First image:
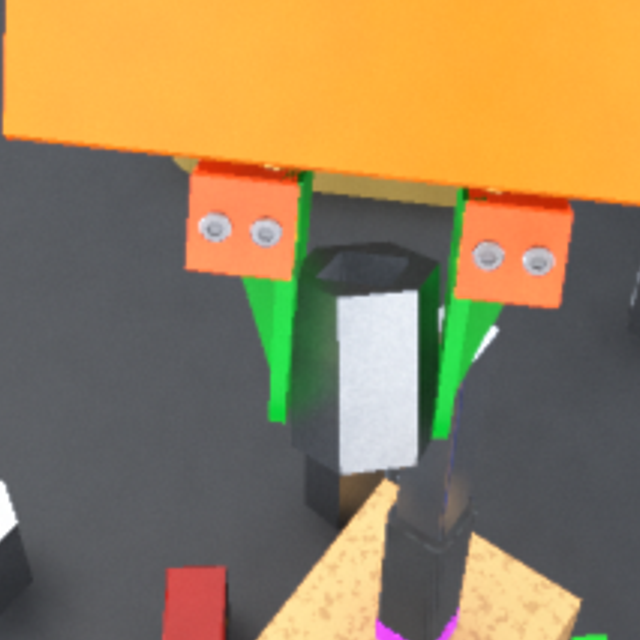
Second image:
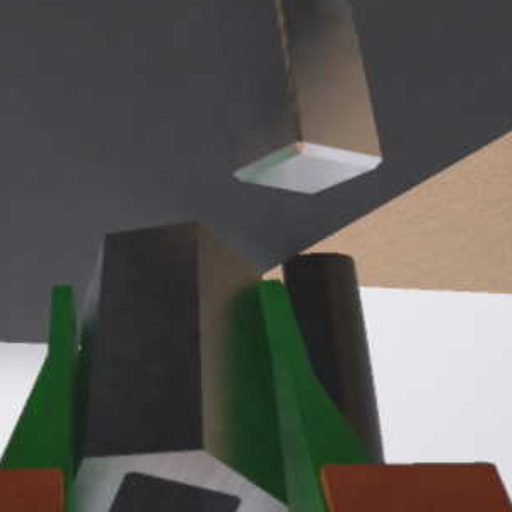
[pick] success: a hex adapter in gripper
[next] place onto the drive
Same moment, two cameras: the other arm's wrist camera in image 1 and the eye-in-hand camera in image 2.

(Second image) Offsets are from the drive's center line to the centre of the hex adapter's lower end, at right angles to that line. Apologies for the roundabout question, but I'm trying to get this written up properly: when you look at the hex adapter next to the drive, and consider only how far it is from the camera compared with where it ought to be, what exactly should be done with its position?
Move it closer to the camera

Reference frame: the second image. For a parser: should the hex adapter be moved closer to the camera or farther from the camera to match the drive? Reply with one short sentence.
It should be moved closer to the camera.

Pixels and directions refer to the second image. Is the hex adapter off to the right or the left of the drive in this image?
The left

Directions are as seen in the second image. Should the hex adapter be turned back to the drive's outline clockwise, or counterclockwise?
clockwise

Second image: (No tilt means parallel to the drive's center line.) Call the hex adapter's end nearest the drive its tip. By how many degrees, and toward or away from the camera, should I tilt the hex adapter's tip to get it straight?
29 degrees, toward the camera.

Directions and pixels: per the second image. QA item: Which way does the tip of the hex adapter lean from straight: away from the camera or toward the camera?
The tip leans 29° away from the camera.
